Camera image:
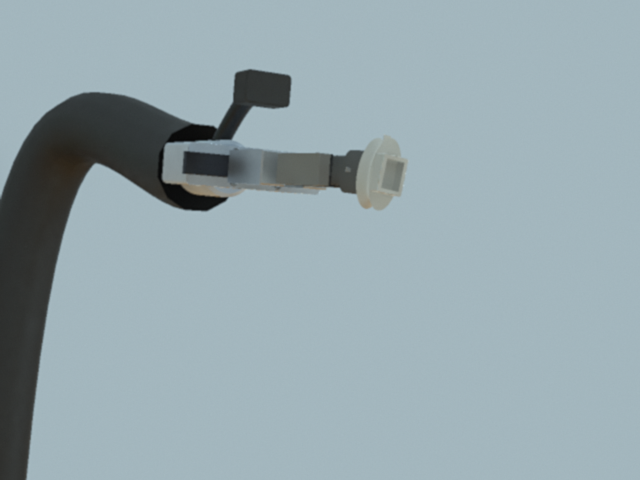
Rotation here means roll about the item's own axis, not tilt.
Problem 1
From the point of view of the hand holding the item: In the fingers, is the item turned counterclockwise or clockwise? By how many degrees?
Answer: 7 degrees counterclockwise
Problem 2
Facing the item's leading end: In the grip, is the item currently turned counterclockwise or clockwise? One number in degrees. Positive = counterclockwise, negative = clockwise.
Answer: -7
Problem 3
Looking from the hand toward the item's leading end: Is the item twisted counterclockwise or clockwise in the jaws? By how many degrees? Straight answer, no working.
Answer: 7 degrees counterclockwise
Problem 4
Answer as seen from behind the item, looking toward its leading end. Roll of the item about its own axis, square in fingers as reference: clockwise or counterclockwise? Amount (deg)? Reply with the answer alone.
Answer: 7 degrees counterclockwise
